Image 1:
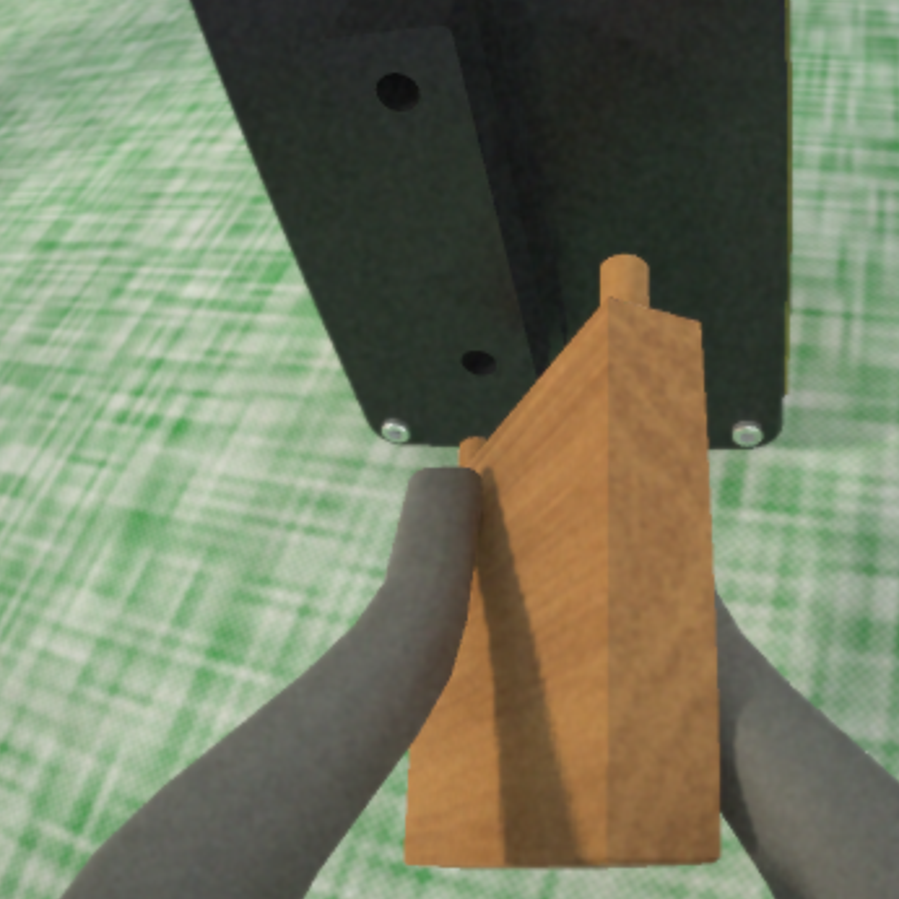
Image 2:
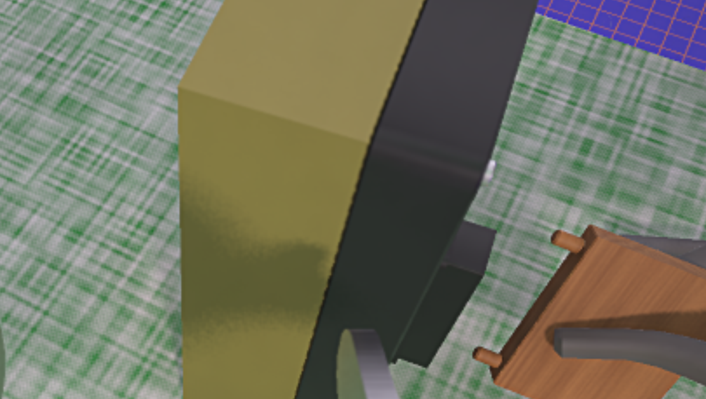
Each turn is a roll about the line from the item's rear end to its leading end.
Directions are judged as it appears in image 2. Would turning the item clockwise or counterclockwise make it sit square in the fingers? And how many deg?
Clockwise, 22 deg
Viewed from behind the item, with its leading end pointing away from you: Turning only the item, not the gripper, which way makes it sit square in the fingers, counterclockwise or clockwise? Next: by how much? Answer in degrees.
Counterclockwise, 22 deg
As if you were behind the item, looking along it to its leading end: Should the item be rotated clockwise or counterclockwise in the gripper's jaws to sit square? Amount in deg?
Counterclockwise, 22 deg
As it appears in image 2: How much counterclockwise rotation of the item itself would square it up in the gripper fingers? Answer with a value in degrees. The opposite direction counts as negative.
-22
